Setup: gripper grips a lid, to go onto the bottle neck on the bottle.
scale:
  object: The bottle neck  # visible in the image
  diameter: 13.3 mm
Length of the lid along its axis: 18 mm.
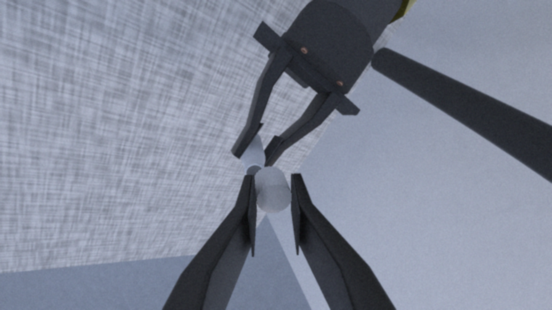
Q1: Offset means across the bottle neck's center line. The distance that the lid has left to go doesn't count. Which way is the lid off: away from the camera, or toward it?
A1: toward
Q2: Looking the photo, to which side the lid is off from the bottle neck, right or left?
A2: Right
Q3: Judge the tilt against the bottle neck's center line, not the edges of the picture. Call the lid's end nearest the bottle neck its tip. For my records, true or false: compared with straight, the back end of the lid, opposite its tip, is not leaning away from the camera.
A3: False
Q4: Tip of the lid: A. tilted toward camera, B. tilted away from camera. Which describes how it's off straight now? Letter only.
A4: A
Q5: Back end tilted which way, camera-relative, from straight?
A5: Away from the camera.
